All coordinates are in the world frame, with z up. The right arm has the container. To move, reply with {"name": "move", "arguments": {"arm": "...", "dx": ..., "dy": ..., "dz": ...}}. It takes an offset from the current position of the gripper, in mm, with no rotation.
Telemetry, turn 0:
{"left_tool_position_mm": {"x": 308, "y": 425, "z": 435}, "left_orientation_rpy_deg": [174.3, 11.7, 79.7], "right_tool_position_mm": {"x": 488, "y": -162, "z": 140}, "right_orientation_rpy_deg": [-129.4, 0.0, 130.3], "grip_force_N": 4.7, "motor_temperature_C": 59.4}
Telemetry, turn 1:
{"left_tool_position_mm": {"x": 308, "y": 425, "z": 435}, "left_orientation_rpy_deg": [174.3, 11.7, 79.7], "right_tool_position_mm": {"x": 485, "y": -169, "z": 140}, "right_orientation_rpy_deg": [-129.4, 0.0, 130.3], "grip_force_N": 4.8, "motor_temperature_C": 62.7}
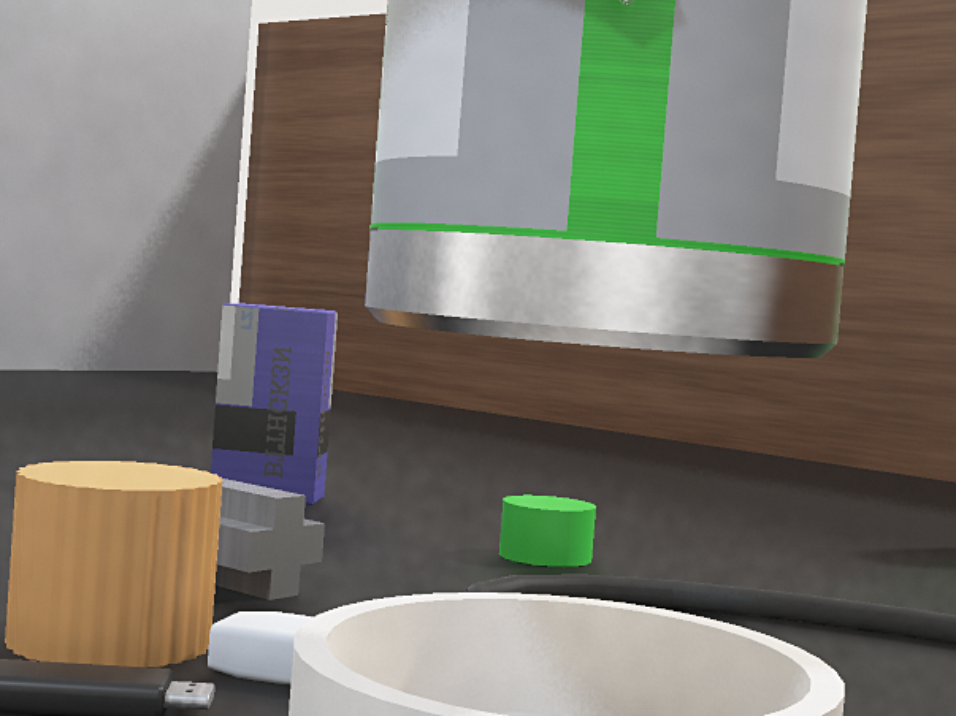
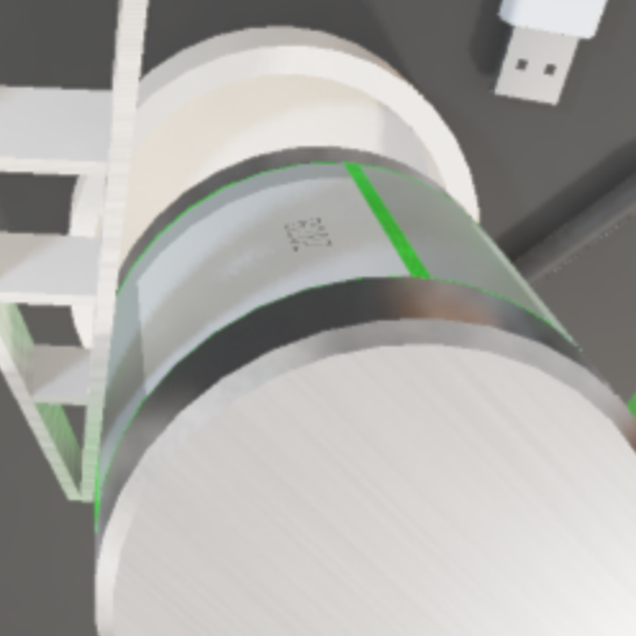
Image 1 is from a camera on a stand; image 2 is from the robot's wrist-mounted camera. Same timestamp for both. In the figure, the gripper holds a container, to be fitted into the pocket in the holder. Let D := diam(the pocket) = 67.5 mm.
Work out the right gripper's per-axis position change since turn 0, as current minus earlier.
{"x": -3, "y": -7, "z": 0}

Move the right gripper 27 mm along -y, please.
{"name": "move", "arguments": {"arm": "right", "dx": 0, "dy": -27, "dz": 0}}
